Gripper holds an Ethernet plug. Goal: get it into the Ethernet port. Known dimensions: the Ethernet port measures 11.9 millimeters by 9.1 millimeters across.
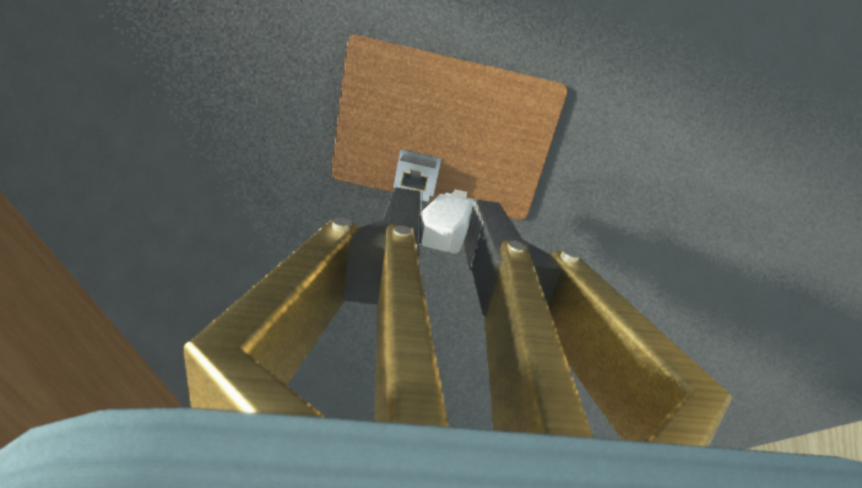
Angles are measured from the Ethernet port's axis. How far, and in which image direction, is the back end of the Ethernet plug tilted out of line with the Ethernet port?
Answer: 9.3° to the left

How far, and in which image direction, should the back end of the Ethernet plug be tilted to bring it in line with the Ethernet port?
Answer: 9.3° to the right

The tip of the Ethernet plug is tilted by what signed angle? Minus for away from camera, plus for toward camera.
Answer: -5.9°

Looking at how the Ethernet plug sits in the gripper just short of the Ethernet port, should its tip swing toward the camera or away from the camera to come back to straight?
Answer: Its tip should swing 5.9° toward the camera.

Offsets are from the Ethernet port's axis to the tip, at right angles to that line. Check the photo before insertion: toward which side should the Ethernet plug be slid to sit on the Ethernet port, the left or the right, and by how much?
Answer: The left, 21.3 mm

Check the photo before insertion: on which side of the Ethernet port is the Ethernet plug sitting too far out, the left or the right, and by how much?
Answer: The right, 21.3 mm

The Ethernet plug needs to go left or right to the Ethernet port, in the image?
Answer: Left
